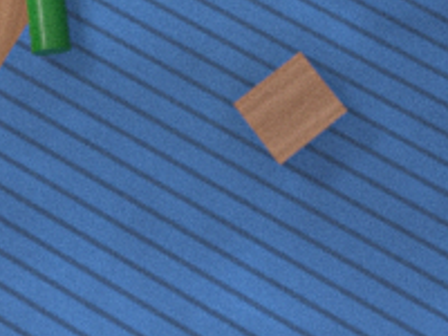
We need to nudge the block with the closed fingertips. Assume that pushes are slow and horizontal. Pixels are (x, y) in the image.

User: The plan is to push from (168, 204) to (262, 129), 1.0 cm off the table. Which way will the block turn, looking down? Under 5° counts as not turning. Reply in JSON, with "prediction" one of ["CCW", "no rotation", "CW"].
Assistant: {"prediction": "no rotation"}
